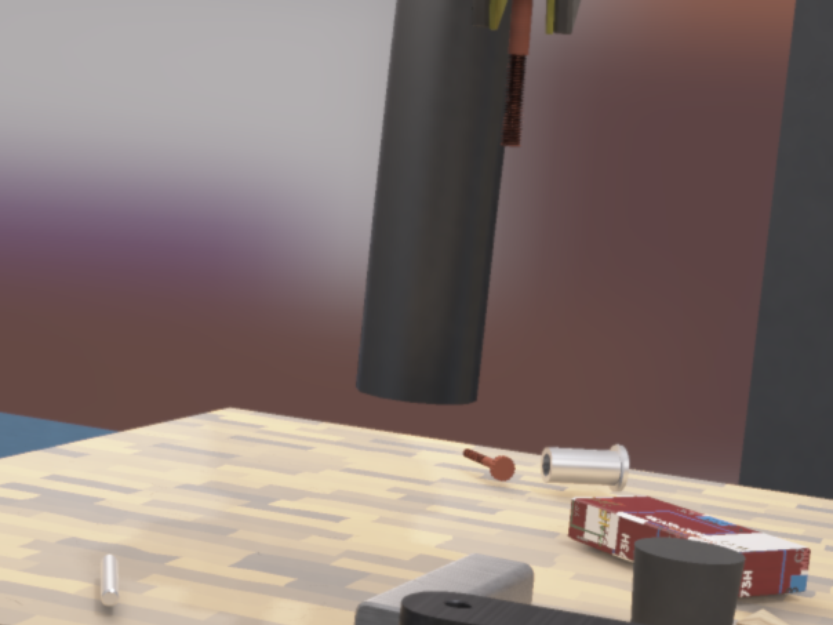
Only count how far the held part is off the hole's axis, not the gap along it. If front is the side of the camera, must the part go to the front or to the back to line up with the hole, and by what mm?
To the front, 5 mm.
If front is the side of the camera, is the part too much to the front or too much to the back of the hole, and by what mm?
Too much to the back, 5 mm.
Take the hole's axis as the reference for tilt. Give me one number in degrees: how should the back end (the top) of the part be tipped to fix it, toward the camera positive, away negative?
-6°
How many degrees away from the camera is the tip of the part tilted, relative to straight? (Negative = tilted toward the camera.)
6°
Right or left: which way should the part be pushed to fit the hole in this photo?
It should be pushed to the left.
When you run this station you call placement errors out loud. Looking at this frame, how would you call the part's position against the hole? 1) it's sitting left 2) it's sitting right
2
